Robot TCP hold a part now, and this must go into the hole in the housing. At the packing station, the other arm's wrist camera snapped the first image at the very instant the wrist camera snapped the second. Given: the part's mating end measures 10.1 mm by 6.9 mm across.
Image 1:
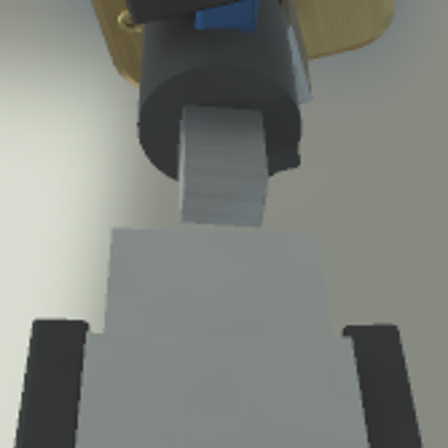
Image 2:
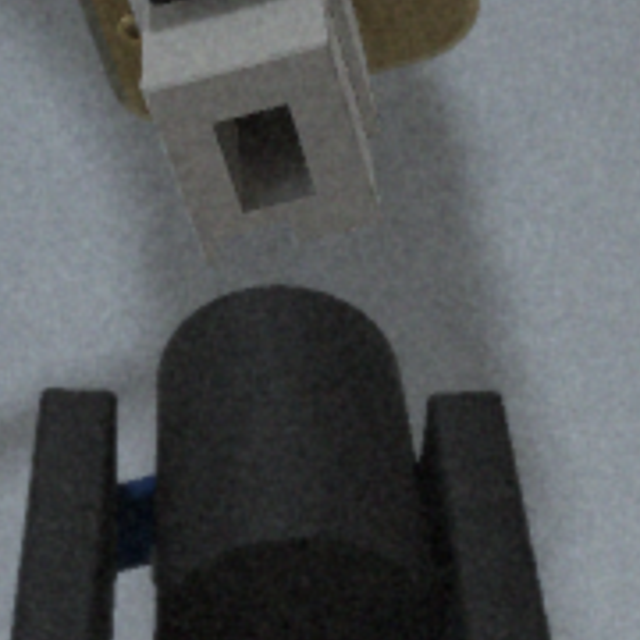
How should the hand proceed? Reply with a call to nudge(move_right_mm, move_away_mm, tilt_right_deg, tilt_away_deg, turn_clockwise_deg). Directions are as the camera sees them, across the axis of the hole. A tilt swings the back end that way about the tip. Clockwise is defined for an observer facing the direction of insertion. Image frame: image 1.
nudge(-1.7, 0.7, 0, 0, 4)

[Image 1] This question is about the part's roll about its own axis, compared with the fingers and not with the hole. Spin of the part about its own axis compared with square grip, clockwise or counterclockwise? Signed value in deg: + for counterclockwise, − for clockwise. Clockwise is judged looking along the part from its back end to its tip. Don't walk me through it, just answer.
21

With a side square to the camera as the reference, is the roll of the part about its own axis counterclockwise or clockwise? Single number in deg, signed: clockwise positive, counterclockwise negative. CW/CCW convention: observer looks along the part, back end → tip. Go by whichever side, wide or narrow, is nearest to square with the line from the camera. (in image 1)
-8

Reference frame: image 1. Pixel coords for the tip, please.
[223, 203]

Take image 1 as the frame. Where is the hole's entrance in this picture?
[210, 293]

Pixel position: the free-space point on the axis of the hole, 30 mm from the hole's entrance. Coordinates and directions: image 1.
[206, 145]

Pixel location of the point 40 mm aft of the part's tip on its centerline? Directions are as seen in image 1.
[215, 43]

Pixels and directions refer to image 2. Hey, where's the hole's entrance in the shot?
[265, 159]

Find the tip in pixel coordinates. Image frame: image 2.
[269, 271]

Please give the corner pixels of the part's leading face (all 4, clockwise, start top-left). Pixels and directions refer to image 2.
[216, 241], [287, 219], [321, 301], [253, 322]

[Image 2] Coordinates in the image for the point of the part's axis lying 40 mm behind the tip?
[296, 598]

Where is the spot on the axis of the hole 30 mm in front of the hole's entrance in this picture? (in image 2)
[282, 352]

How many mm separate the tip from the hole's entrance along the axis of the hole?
16 mm

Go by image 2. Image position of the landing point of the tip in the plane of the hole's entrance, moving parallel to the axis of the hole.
[261, 175]

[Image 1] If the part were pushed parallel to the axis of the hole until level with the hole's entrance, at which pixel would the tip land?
[226, 288]

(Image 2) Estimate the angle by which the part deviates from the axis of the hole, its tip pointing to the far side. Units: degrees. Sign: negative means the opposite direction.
0
